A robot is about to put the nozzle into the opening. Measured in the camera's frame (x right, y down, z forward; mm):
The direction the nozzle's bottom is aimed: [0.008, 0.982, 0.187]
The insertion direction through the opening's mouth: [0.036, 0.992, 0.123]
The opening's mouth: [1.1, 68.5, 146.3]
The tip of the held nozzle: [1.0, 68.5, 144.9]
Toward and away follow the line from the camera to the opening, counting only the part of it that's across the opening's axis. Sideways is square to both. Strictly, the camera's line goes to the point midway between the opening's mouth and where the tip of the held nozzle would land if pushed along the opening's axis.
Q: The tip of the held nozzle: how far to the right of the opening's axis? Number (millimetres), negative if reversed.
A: 0
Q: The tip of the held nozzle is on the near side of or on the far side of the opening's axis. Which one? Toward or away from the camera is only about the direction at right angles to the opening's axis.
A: Near side
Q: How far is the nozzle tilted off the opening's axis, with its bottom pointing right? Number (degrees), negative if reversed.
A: -1.5
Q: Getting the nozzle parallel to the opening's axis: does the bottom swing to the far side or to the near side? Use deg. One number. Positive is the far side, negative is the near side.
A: -3.8
